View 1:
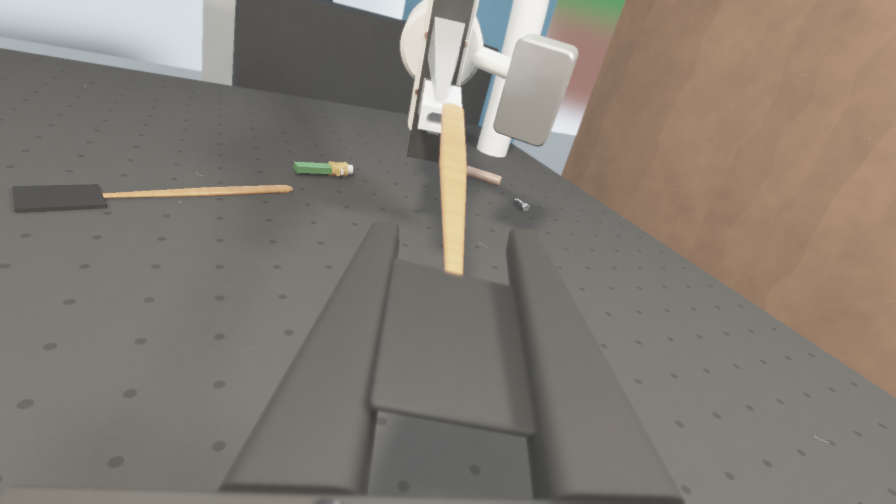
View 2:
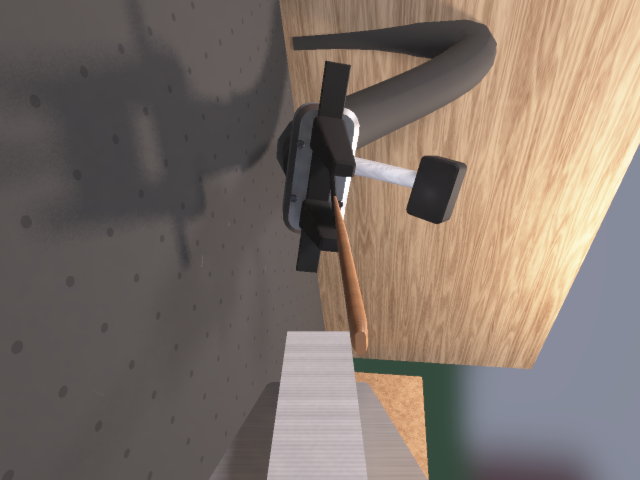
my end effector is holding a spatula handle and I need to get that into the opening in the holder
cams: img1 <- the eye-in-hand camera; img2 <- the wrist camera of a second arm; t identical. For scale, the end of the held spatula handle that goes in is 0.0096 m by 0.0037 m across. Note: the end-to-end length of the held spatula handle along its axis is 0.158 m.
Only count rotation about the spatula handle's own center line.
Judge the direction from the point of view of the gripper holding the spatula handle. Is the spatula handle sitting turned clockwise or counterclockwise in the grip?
clockwise
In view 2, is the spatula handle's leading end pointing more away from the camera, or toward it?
toward
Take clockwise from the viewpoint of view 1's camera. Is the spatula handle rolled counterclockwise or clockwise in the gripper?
clockwise
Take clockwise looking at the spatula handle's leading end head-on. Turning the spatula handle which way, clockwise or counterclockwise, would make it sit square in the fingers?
clockwise
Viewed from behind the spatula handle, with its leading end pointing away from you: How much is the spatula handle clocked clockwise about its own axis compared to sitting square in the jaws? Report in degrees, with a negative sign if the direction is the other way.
13.8
